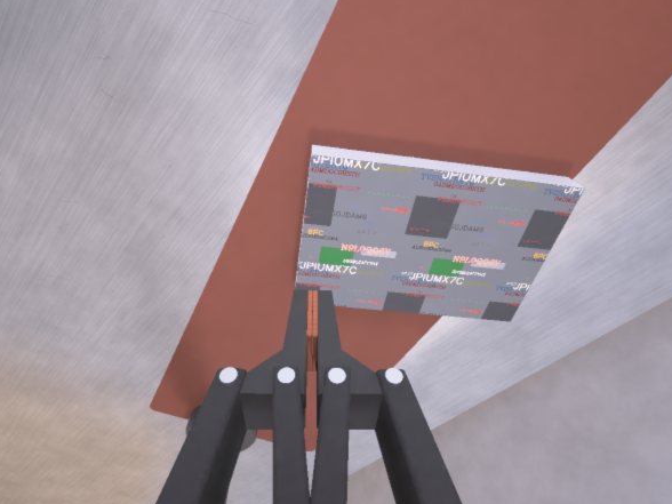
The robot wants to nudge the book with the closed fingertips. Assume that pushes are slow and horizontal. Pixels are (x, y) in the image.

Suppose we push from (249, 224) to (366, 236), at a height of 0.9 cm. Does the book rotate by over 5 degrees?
No
